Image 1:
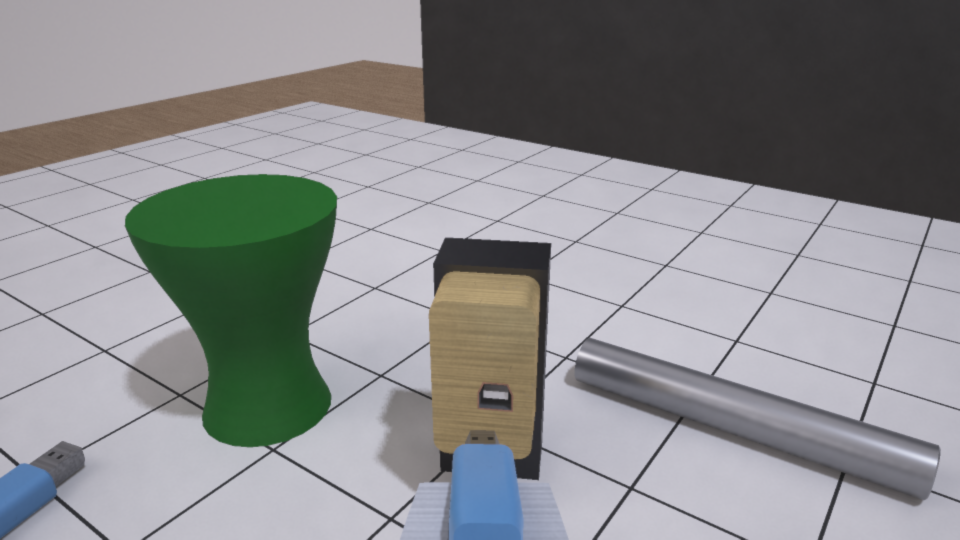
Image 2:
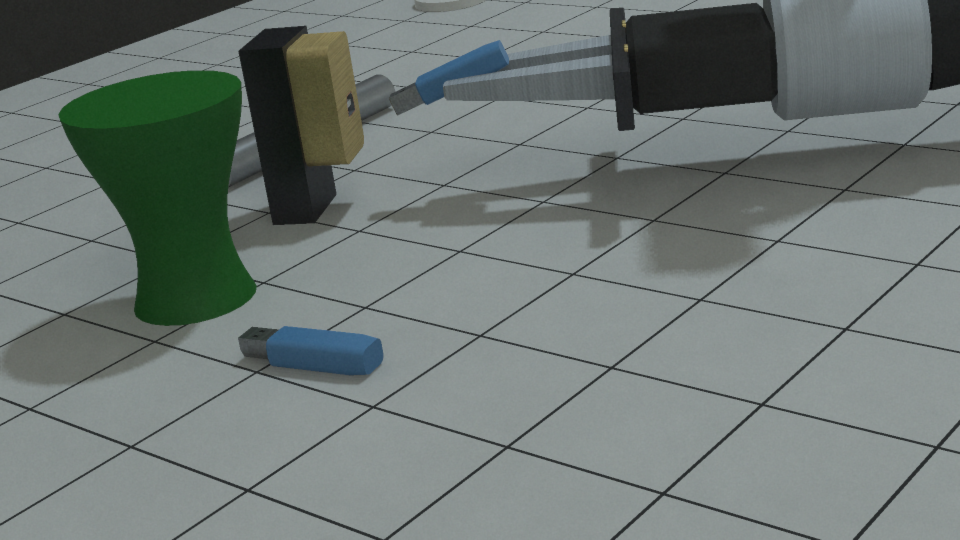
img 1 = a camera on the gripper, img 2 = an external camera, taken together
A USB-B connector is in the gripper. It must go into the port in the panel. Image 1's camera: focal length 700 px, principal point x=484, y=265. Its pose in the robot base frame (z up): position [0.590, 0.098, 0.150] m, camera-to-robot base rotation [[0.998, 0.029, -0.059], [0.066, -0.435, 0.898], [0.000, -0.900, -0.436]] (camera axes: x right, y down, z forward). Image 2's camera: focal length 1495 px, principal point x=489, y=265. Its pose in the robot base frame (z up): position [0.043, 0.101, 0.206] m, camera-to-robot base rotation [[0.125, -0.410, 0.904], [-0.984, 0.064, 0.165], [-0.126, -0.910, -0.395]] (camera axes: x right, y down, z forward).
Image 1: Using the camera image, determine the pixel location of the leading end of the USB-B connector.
x=482, y=444

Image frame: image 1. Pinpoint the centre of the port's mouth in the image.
x=495, y=396

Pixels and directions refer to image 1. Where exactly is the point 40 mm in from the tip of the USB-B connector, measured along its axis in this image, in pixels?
x=486, y=527

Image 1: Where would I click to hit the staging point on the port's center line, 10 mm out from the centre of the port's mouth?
x=490, y=421

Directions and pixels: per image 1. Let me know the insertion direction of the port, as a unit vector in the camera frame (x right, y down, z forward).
[0.13, -0.43, 0.89]

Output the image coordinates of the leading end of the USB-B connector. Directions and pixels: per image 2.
x=393, y=104

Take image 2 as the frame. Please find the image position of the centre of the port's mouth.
x=350, y=103

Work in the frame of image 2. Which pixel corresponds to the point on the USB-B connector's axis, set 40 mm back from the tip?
x=487, y=60

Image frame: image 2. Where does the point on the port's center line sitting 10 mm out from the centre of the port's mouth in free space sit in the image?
x=375, y=102

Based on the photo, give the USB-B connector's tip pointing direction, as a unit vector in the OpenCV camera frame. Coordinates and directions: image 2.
[-0.89, 0.40, 0.21]

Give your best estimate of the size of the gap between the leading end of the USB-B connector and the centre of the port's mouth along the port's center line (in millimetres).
17.5 mm

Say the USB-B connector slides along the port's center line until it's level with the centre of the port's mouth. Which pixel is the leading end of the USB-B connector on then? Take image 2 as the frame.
x=350, y=107

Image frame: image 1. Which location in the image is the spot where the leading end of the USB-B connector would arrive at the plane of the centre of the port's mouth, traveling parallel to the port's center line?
x=491, y=399

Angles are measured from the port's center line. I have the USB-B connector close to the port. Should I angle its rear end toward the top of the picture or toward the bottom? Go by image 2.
Bottom

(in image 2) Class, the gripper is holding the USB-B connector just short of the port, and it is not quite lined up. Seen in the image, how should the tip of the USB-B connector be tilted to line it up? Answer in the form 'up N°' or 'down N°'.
up 21.1°

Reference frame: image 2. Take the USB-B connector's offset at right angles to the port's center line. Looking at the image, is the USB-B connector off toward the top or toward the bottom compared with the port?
It's off toward the bottom of the image.

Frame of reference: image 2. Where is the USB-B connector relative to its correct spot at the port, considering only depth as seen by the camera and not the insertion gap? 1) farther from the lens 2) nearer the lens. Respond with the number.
2

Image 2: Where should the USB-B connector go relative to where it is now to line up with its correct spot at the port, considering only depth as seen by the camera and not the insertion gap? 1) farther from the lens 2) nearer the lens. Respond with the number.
1
